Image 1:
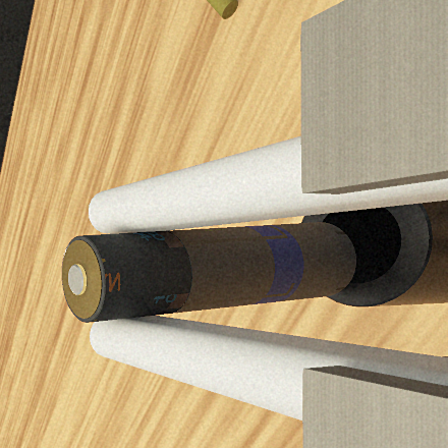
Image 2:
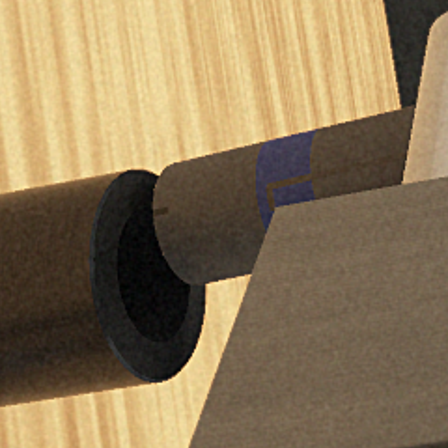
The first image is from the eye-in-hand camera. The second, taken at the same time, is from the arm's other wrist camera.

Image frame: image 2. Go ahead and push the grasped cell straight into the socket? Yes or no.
No. Tilt the grasped cell's back end 3 deg down in the image, pivoting on its leading end. Move the grasped cell 6 mm down in the image and 2 mm toward the camera. Then slide it straight in.
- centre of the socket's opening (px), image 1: [355, 242]
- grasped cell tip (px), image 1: [319, 259]
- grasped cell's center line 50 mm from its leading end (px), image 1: [142, 274]
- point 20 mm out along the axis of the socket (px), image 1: [288, 241]
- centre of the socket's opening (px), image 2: [156, 273]
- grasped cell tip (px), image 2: [186, 224]
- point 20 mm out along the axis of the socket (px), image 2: [286, 250]
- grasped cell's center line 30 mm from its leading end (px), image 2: [379, 180]
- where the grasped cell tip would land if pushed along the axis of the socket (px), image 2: [156, 229]
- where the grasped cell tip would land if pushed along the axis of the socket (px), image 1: [333, 259]
